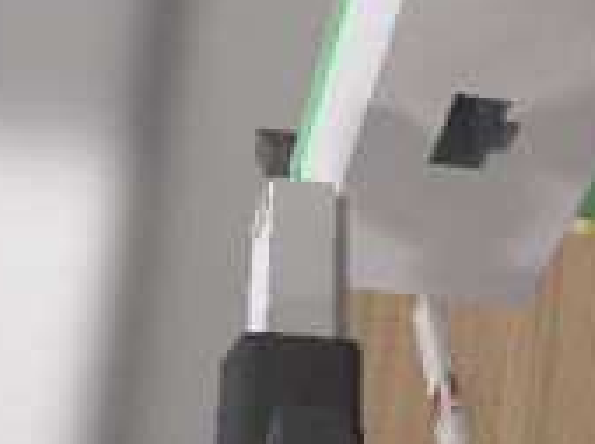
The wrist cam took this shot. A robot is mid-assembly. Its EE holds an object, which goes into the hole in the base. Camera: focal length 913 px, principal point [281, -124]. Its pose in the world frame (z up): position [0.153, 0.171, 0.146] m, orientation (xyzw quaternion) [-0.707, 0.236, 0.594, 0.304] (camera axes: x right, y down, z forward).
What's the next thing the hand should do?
Swing the object's rear end 6.3° right and 20.1° towards the camera, pivoting on its leading end. Shift the object 20.8 mm right and 4.8 mm away from the camera. Then slide it straight in.
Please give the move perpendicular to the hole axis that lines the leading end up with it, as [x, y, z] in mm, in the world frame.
[2.4, 0.6, -21.2]
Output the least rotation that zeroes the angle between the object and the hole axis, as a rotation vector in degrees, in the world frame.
[-1, 0, 21]
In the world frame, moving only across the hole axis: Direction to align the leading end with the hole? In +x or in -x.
+x
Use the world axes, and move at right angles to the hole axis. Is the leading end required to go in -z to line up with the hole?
Yes
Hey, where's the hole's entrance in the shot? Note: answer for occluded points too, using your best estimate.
[469, 132]
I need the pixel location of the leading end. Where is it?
[293, 196]
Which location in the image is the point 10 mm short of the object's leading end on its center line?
[290, 295]
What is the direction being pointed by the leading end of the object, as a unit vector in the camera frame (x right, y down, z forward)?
[0.04, -0.79, 0.61]
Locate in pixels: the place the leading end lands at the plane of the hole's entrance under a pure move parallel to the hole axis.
[291, 126]
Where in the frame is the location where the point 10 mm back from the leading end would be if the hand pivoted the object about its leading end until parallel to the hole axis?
[296, 279]
